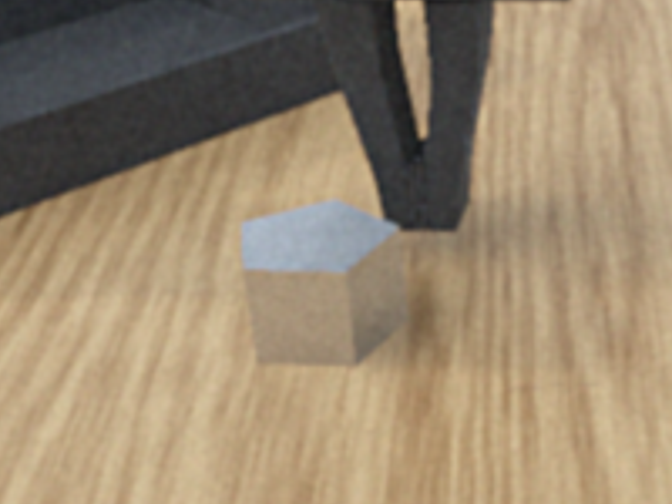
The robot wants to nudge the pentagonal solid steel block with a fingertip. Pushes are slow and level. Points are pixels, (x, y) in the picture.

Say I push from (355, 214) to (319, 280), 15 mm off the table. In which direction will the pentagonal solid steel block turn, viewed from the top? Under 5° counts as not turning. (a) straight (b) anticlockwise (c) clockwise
a
